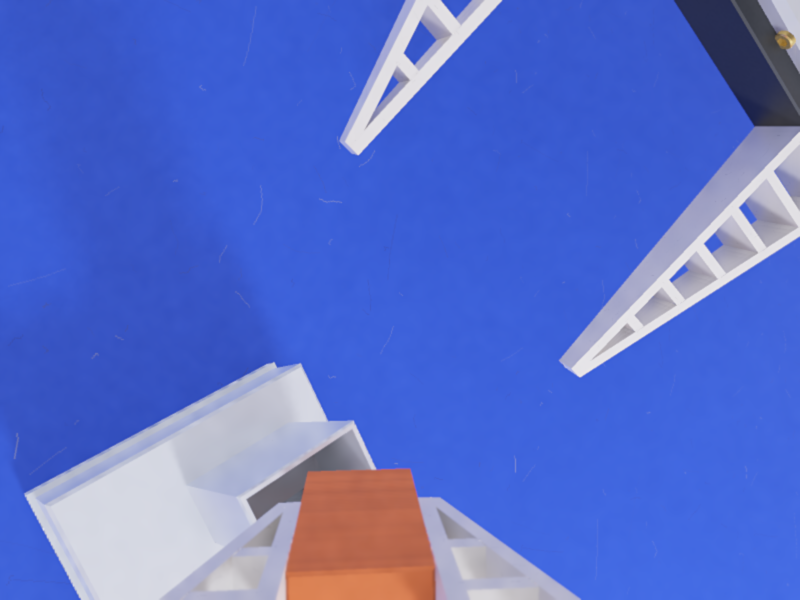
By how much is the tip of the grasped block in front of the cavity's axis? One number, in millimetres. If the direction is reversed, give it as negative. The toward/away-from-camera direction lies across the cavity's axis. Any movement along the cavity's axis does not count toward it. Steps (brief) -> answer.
Leading end at [359, 485], cavity at [315, 489]
Gap along the axis ≈ 5.8 mm
Pushed straight in, it lands at [345, 483]
Its miss has a component of 28.6 px away from the viewer
Scale that way ≈ 4.25 px/mm
Offset = 28.6 / 4.25 = 6.7 mm
Final answer: -6.7

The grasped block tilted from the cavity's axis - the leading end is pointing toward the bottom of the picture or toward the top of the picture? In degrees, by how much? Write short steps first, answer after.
Leading end at [359, 485]
30 mm back along its center line: [360, 552]
If it were straight, that would be at [453, 497]
The difference has a component of 67.2 px toward the bottom of the picture
At about 6.6 px/mm, that's 67.2 / 6.6 = 10.2 mm
Its tail end leans asin(10.2 / 30) = 20° that way, so its leading end points toward the top of the picture
Final answer: 20° up

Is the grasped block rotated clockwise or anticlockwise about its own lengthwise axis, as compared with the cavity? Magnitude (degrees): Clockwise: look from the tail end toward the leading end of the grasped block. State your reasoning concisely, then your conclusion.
Across its leading end, its midline runs from [310, 486] to [407, 483]
Matched to the cavity, that would run from [315, 506] to [403, 464]
So it's rolled about 24° clockwise
Final answer: 24° clockwise

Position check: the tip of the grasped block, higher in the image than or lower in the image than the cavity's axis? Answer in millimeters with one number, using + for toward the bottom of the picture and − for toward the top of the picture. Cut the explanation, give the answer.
-2.0

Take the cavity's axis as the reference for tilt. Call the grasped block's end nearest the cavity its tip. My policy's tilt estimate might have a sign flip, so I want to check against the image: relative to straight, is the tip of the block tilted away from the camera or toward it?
The tip is tilted away from the camera.

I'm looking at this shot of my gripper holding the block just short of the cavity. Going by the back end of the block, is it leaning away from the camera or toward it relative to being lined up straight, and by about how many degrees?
Toward the camera, 28°
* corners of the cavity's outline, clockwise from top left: [245, 499], [352, 428], [376, 480], [274, 557]
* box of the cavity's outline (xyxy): [245, 428, 376, 557]
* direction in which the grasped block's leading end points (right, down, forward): [-0.07, -0.06, 1.00]
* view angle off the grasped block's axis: 20°
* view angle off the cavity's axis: 28°
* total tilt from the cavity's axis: 34°
